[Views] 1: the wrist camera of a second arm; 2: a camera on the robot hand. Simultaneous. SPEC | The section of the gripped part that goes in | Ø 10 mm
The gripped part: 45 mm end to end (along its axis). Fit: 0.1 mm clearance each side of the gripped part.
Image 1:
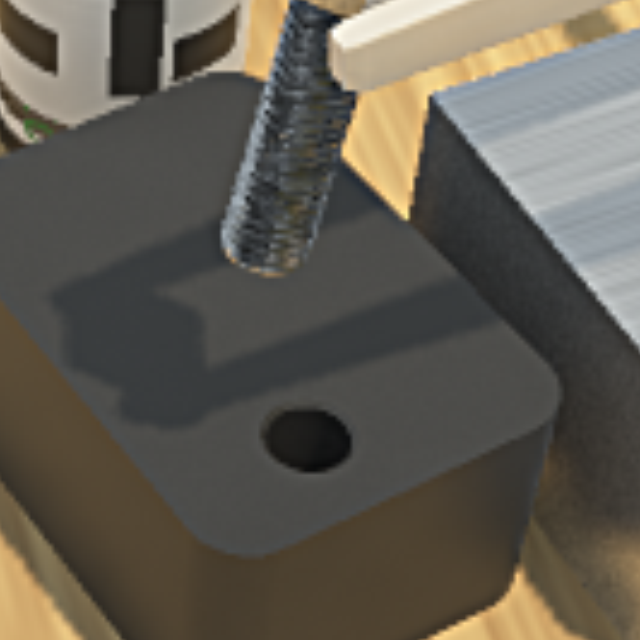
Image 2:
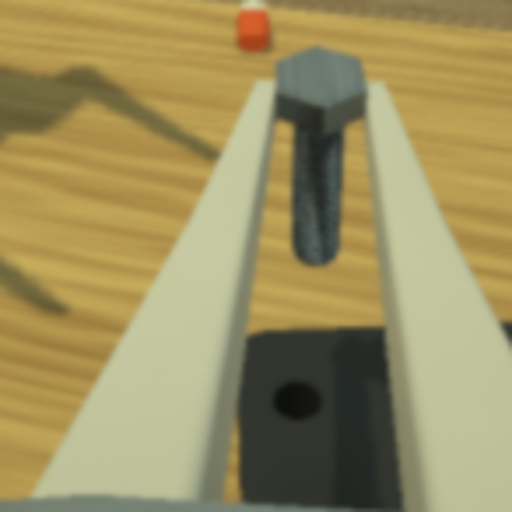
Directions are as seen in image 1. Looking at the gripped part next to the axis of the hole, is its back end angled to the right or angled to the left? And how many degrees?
Right, 7.8°
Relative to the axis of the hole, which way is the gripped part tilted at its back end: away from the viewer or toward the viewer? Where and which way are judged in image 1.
Away
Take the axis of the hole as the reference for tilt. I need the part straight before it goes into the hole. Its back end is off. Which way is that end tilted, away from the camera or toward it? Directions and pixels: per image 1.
Away from the camera.
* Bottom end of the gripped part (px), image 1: (263, 247)
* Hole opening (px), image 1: (309, 435)
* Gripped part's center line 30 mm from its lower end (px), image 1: (330, 32)
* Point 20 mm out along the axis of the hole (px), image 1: (325, 324)
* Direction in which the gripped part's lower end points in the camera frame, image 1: [-0.10, 0.69, 0.71]
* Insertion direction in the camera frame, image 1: [0.05, 0.65, 0.76]
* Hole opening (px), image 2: (297, 398)
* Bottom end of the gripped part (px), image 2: (315, 249)
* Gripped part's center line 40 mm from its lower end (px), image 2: (319, 93)
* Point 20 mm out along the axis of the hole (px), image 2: (298, 323)
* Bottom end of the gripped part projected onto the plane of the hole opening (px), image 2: (313, 372)
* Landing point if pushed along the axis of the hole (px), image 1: (241, 435)
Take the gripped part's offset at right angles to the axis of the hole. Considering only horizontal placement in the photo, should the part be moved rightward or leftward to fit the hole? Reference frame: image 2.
It should be moved leftward.
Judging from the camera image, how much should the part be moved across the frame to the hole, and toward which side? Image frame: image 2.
3.3 mm toward the left
